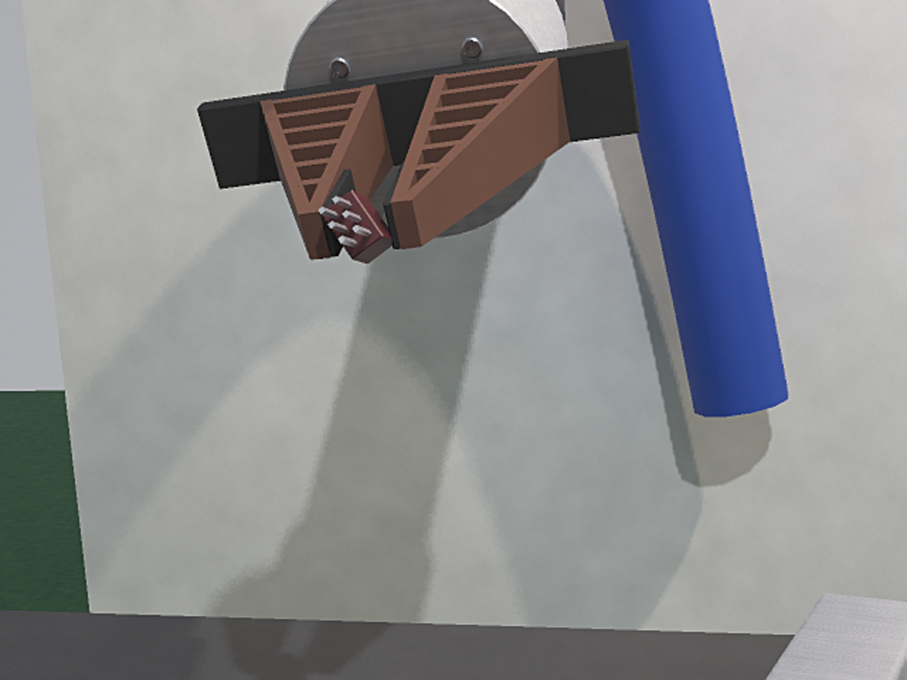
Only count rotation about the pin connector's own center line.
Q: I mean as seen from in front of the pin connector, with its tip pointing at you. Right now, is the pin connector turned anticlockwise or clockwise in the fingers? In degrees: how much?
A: anticlockwise, 30°
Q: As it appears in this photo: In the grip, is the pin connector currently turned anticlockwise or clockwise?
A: anticlockwise
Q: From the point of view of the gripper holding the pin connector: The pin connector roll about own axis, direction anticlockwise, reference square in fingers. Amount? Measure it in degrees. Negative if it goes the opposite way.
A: -30
